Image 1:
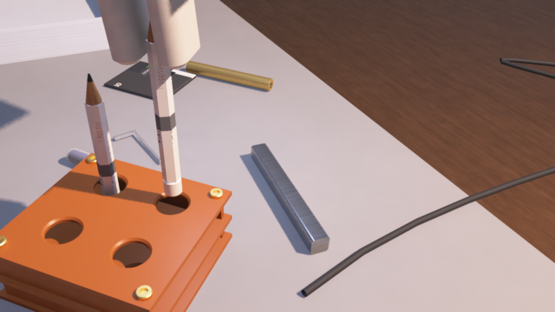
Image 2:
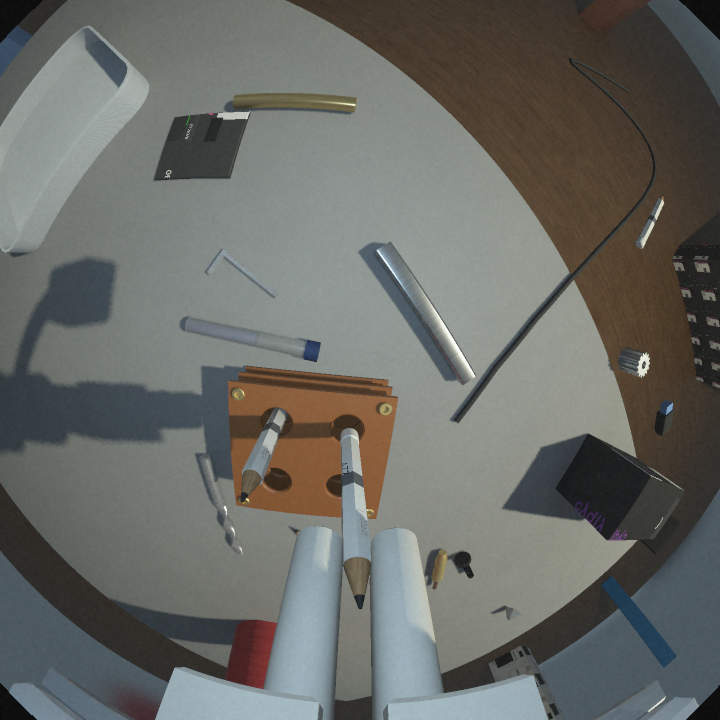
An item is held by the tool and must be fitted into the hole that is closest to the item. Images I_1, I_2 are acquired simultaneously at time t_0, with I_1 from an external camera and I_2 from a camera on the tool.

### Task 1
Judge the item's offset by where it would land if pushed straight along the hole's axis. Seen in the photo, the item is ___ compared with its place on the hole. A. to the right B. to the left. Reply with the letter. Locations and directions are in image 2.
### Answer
A
